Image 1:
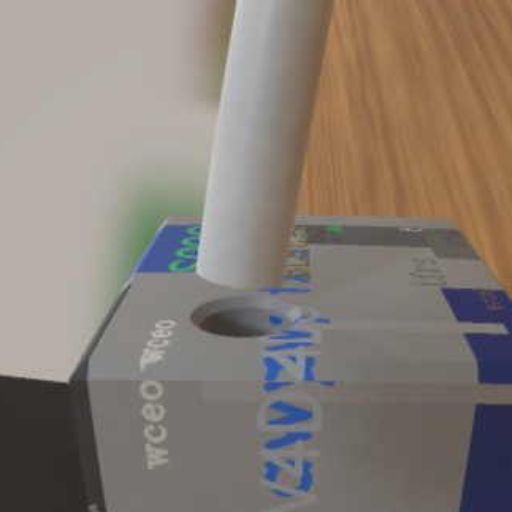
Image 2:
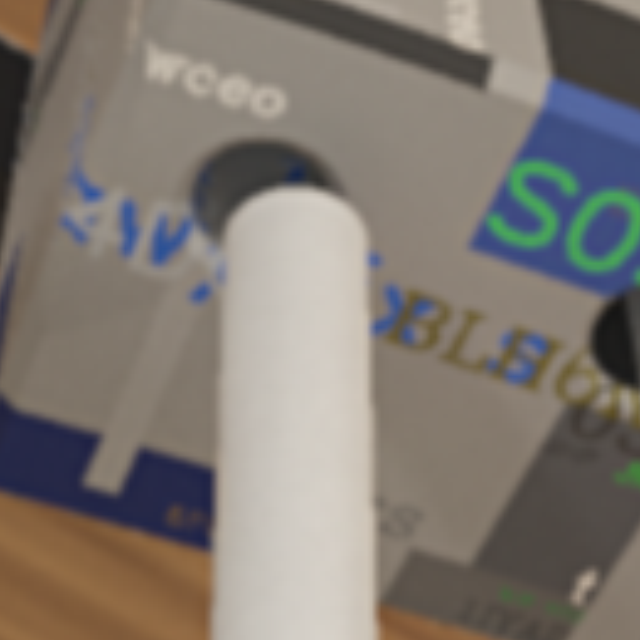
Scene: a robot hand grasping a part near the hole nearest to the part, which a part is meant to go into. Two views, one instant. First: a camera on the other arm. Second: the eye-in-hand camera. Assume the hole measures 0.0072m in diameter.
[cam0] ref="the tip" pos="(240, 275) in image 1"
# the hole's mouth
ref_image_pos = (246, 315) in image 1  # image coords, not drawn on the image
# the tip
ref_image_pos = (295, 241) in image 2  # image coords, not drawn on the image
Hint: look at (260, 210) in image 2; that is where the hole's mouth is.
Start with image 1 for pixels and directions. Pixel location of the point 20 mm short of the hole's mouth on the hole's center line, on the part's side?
(244, 54)

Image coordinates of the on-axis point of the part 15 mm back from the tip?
(270, 86)

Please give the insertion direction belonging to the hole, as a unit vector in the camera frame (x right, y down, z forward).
[-0.01, 0.86, 0.50]

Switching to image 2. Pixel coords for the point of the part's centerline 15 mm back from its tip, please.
(294, 465)

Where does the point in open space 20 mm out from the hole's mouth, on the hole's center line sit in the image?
(255, 454)

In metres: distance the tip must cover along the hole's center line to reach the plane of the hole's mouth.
0.003 m

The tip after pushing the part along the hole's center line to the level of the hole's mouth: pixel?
(295, 212)

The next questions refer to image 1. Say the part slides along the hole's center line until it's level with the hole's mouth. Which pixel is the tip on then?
(240, 307)

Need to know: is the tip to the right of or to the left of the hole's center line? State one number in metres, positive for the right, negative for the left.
0.000

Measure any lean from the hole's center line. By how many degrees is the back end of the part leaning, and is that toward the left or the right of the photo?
9°, toward the right.

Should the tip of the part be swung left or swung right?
It should be swung right.

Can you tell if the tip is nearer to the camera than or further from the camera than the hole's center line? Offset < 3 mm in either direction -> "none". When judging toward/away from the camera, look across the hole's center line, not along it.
none

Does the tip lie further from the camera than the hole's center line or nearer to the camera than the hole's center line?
Further

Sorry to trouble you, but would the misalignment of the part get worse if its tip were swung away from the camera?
No

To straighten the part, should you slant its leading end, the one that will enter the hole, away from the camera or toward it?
away
